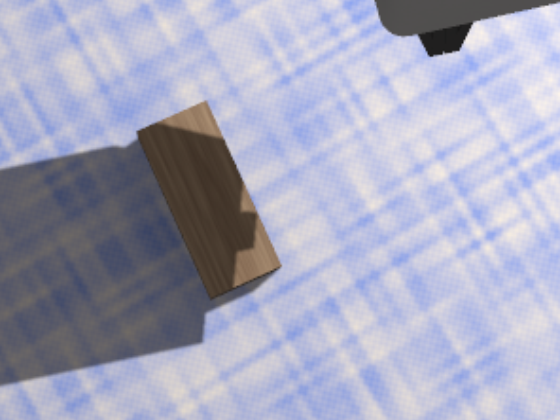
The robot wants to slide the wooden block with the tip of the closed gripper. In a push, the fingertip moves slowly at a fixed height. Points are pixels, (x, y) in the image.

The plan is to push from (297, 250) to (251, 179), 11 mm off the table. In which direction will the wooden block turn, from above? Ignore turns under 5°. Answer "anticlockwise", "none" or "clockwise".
none
